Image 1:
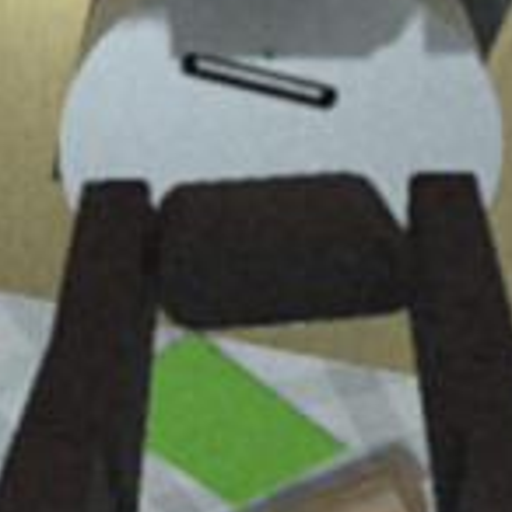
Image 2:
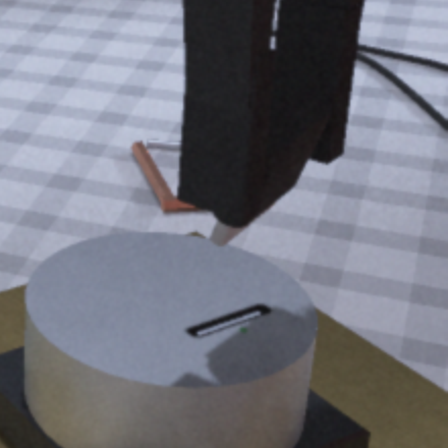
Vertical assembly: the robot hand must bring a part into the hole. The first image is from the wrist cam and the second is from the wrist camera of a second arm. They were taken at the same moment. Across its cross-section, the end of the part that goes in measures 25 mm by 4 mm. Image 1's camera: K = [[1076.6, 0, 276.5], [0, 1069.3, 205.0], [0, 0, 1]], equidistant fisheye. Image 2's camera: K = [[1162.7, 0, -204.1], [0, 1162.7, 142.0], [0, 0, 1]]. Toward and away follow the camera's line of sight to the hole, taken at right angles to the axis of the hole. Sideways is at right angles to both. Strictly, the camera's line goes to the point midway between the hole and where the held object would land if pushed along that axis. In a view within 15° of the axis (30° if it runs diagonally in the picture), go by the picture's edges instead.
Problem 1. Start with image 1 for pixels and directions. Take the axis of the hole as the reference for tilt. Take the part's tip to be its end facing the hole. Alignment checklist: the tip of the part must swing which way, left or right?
right
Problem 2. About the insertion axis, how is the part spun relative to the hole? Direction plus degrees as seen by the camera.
CCW 18°
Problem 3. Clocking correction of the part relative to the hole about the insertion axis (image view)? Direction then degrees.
CW 18 deg
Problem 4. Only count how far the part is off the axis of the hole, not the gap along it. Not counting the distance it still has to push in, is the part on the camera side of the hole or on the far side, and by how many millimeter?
On the camera side, 0.9 mm.
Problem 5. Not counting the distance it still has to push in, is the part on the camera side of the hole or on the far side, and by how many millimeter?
On the camera side, 0.9 mm.
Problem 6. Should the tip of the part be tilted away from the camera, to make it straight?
No
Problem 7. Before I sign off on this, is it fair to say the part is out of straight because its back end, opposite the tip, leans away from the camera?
No
